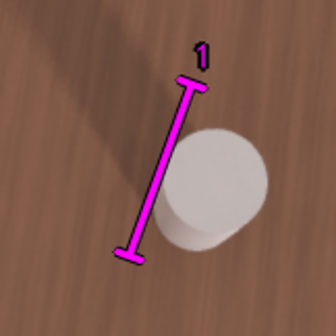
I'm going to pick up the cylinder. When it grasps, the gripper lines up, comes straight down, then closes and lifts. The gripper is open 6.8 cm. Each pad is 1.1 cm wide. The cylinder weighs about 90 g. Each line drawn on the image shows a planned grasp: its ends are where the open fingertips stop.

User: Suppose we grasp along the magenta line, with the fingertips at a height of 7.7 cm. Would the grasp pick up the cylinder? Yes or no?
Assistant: No
